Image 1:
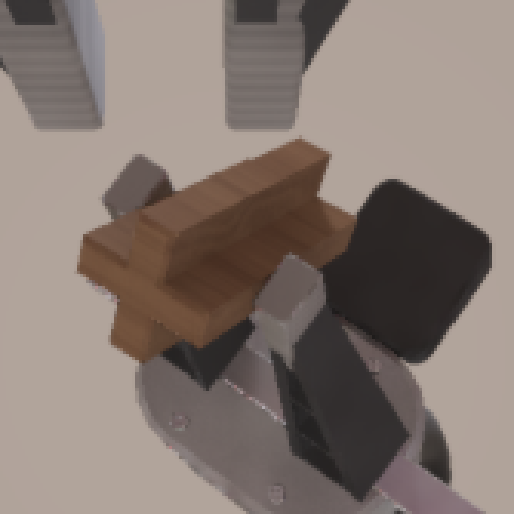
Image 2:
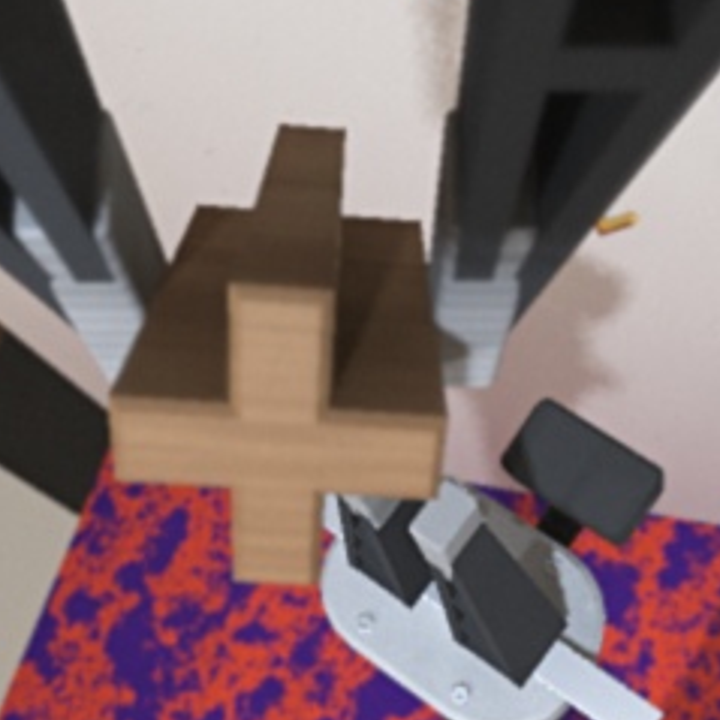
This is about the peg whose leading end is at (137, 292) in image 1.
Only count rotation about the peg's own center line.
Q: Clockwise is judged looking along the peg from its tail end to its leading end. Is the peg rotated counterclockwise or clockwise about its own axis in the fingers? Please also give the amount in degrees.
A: 4° clockwise

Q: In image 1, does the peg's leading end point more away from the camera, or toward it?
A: Toward

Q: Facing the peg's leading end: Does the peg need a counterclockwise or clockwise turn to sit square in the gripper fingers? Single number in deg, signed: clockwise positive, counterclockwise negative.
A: 4

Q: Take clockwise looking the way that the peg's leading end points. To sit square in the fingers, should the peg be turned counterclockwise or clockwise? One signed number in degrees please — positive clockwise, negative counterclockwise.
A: -4
